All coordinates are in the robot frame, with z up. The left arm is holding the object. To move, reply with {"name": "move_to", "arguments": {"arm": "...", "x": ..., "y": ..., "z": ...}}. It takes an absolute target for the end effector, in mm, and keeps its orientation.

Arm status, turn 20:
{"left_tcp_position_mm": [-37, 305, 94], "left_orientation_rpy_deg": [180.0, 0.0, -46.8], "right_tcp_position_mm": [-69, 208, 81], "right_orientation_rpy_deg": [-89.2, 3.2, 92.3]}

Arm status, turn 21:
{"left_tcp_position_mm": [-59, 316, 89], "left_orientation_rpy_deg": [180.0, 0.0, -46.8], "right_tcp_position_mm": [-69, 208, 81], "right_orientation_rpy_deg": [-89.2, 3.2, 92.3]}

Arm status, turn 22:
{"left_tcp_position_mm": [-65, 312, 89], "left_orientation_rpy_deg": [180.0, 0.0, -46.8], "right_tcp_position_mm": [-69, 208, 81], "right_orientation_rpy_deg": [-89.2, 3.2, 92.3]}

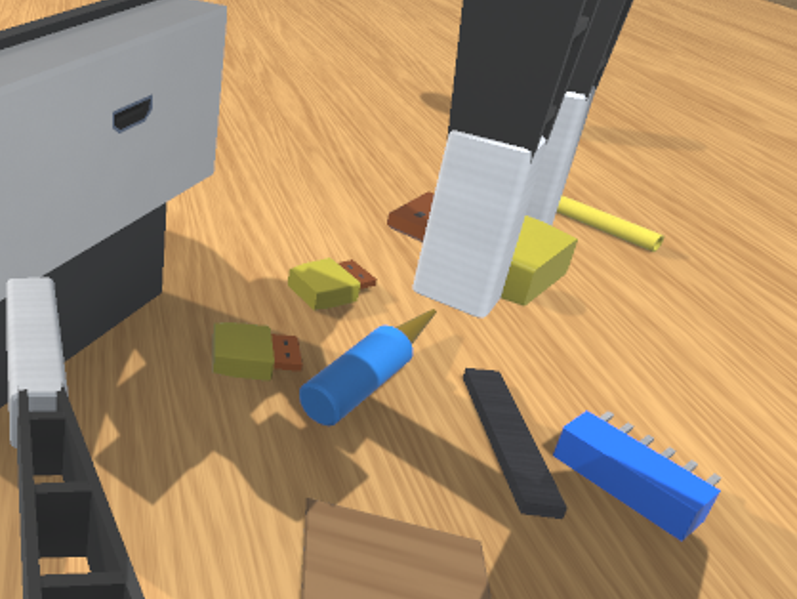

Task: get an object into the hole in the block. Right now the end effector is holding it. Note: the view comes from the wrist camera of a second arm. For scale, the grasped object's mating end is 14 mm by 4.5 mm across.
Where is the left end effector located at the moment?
[-65, 312, 89]
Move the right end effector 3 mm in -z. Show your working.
Now at [-69, 208, 81]
Move by [0, 0, -3]
x: -69 + 0 = -69
y: 208 + 0 = 208
z: 81 - 3 = 78
So: {"name": "move_to", "arguments": {"arm": "right", "x": -69, "y": 208, "z": 78}}
